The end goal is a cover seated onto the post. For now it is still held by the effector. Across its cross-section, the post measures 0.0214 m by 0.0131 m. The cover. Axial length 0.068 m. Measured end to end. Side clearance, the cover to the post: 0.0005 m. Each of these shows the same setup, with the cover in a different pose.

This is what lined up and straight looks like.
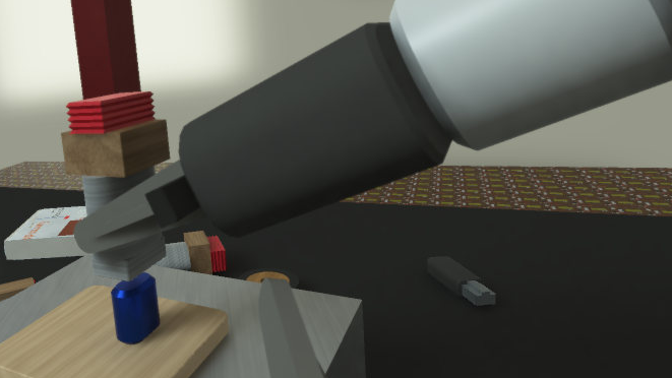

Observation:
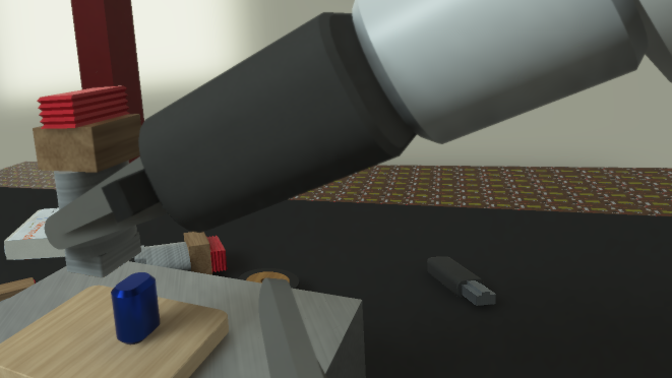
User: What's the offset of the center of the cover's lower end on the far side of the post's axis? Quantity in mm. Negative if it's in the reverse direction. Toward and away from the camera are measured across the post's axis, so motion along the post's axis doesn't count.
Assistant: -0.5
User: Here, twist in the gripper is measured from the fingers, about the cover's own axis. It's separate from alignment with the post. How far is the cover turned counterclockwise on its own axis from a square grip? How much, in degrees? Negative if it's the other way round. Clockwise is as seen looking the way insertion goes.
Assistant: 2
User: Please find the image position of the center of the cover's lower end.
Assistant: [105, 261]

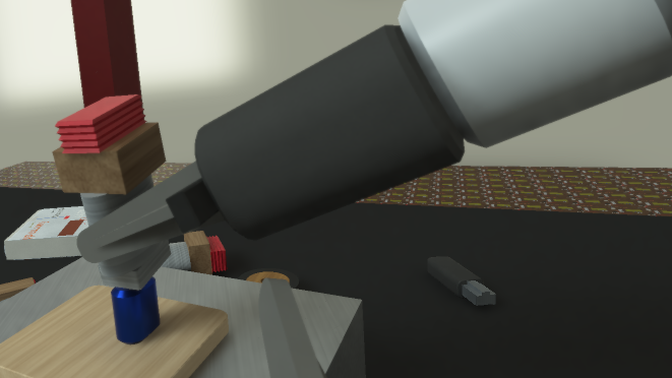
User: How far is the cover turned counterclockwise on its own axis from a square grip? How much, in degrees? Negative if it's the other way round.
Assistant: 0
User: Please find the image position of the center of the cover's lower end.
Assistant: [137, 268]

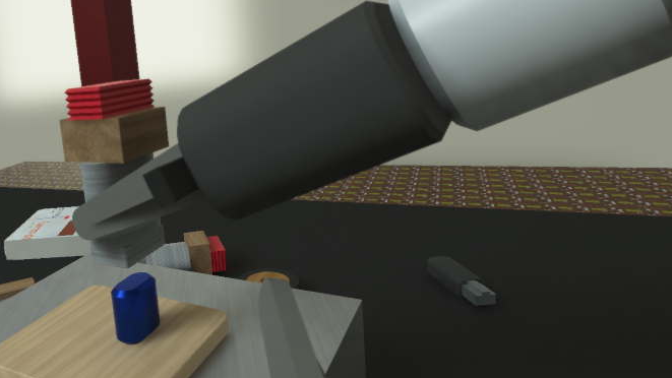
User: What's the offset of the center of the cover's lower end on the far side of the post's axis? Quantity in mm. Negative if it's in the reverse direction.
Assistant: 0.3
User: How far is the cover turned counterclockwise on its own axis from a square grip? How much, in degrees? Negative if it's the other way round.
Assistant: 0
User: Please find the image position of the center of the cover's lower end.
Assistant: [129, 253]

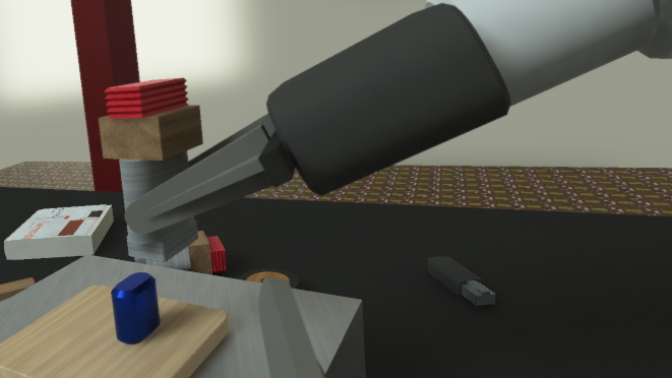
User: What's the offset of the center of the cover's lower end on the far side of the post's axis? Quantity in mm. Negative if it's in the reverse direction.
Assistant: 5.6
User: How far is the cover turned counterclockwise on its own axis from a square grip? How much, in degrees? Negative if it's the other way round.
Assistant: -16
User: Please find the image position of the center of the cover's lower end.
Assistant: [164, 247]

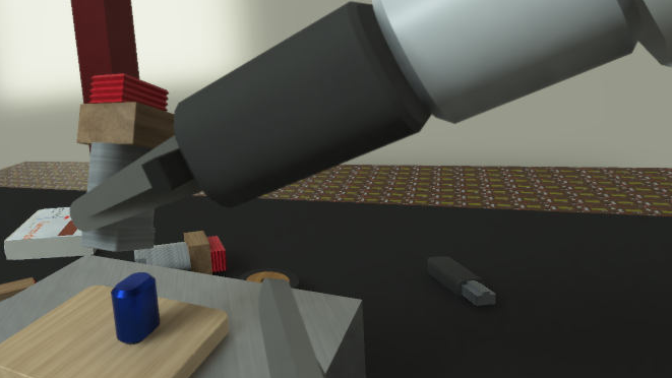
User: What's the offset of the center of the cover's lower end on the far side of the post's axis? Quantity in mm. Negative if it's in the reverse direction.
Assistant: 3.7
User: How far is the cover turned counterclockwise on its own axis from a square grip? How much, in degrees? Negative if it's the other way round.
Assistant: 0
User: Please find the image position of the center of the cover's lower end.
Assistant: [118, 247]

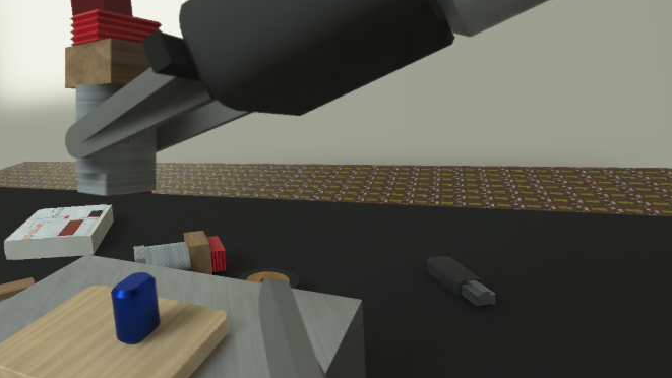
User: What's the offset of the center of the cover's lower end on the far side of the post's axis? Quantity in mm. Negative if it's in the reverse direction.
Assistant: 1.5
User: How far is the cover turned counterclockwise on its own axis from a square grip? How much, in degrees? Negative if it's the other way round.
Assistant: -12
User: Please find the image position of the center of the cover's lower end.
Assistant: [117, 191]

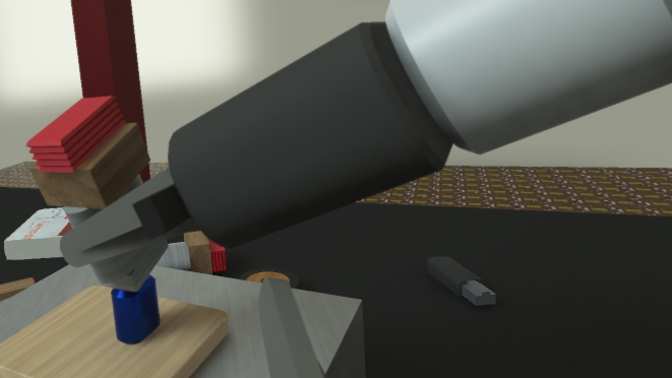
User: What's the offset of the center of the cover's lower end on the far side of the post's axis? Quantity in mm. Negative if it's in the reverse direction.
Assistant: -0.3
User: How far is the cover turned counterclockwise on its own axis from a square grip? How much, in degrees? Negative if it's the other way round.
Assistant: 0
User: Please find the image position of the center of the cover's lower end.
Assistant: [135, 265]
